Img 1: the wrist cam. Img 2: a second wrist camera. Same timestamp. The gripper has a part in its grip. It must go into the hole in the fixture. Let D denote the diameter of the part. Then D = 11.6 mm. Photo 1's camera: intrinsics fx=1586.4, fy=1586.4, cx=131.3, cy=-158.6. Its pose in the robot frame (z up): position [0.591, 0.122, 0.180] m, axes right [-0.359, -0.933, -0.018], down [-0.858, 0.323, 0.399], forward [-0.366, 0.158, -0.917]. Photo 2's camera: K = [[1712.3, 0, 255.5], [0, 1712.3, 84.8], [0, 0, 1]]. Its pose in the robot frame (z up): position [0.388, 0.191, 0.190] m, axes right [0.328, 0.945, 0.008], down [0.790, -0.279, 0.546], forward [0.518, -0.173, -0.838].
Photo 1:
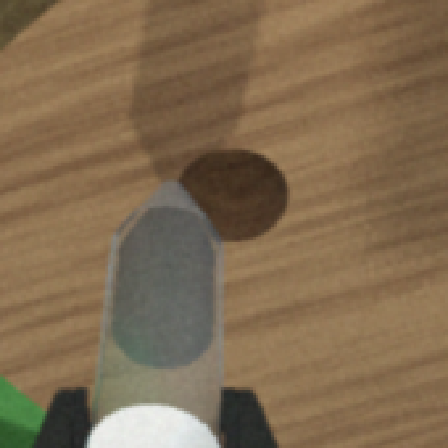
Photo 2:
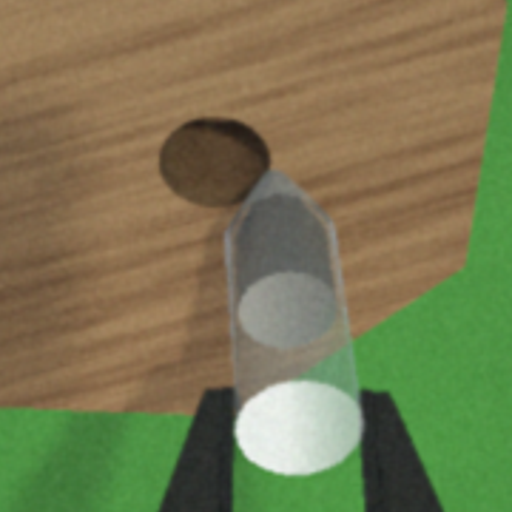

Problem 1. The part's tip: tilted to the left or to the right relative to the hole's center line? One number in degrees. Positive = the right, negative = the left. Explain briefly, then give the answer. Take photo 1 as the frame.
Tip at (171, 191)
30 mm back along its center line: (158, 389)
If it were straight, that would be at (173, 390)
The difference has a component of 14.8 px to the left
At about 11.03 px/mm, that's 14.8 / 11.03 = 1.3 mm
Its rear end leans asin(1.3 / 30) = 2° that way, so its tip points to the right
=> 2
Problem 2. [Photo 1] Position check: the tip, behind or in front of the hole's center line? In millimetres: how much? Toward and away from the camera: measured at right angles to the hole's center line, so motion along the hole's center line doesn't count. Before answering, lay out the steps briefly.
Photo 1: tip at (171, 191), hole at (231, 196)
Photo 2: tip at (274, 180), hole at (214, 162)
Let g be the gap along the axis, d the offset away from photo 1's camera, and s the offset to the right in photo 1
s ≈ -6.5 mm
In photo 1 it looks -0.8 mm out along the axis: 0.59 g + 0.81 d + 0.03 s = -0.8
In photo 2 it looks 1.8 mm out along the axis: 0.58 g - 0.81 d + 0.04 s = 1.8
Solving: g = 1.2 mm, d = -1.7 mm
=> in front, 1.7 mm
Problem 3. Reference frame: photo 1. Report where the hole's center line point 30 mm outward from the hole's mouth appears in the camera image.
(244, 393)
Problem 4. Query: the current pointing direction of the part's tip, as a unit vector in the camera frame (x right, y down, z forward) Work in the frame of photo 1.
[0.06, -0.40, 0.92]
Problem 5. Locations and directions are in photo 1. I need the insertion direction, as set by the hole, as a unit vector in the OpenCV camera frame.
[0.02, -0.40, 0.92]
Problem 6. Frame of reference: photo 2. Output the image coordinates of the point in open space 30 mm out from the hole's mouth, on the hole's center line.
(210, 346)
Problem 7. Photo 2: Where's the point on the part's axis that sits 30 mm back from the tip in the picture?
(293, 367)
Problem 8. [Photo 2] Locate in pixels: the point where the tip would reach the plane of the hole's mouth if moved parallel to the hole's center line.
(274, 174)
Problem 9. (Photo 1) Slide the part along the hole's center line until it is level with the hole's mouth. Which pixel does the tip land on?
(171, 185)
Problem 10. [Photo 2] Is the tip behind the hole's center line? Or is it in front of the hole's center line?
behind
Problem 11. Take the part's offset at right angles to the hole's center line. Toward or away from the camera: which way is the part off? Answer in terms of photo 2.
Away from the camera
